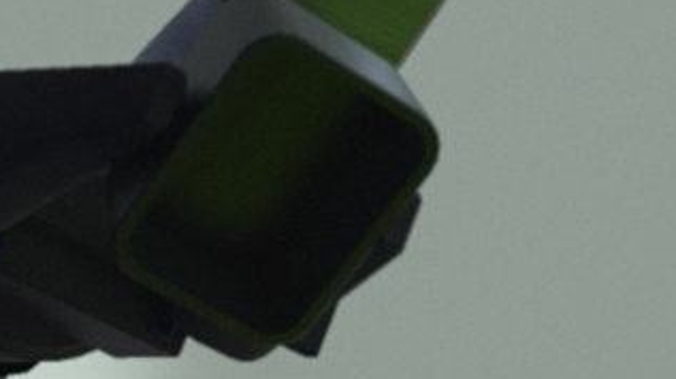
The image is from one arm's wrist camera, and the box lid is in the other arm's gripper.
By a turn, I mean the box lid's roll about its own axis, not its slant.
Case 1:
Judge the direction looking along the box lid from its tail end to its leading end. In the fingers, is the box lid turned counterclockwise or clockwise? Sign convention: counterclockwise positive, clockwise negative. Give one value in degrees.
+5
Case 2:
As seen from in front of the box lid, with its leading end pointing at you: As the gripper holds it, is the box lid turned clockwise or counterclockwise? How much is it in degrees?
Clockwise, 5°
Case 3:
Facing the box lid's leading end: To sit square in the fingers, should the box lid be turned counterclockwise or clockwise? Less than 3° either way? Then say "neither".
Counterclockwise
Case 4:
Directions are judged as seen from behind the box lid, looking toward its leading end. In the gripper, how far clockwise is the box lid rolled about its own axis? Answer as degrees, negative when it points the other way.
-5
